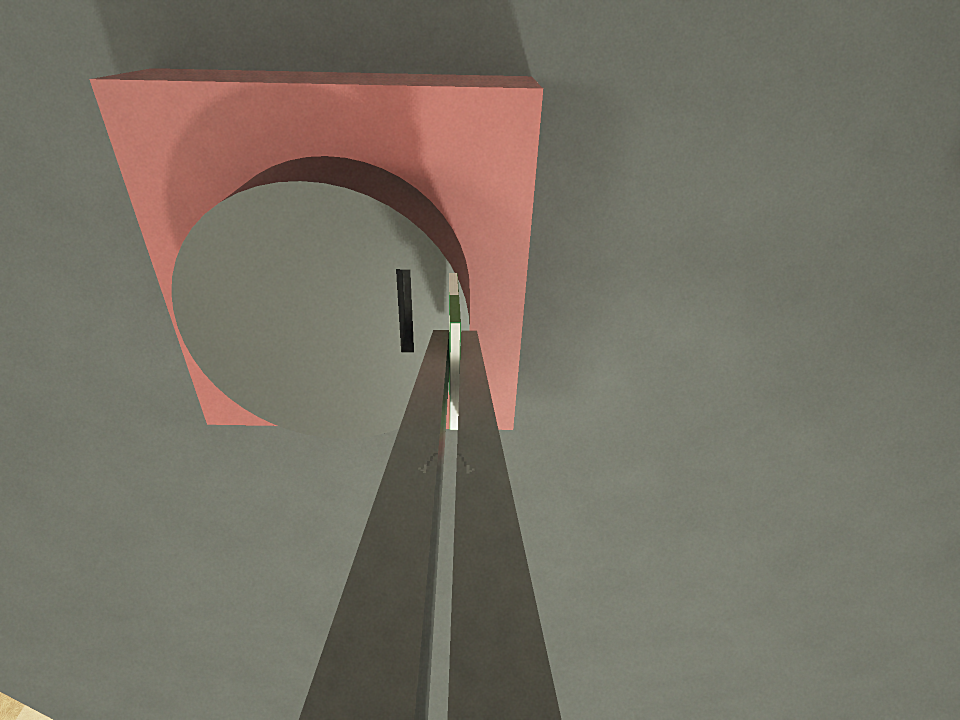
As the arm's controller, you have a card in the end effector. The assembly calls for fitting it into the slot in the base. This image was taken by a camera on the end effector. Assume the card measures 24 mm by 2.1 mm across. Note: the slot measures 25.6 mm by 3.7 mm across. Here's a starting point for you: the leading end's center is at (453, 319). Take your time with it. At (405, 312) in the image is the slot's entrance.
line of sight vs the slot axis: 30 degrees
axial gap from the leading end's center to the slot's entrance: 9.9 mm
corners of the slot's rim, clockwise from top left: (395, 269), (410, 269), (414, 352), (401, 352)

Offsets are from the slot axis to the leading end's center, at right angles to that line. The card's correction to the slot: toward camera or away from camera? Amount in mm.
Away from camera, 5.8 mm.

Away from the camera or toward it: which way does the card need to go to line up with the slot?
away
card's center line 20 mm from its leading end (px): (454, 353)
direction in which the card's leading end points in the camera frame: [-0.04, -0.43, 0.90]

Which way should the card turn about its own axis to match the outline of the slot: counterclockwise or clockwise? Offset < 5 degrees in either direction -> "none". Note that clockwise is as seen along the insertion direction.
none

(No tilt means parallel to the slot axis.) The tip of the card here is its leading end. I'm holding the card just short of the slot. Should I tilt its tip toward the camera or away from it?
Toward the camera.

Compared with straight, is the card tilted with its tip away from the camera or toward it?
It's tilted with its tip away from the camera.
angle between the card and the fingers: 4 degrees
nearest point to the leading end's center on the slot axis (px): (401, 331)
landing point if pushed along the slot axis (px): (454, 300)
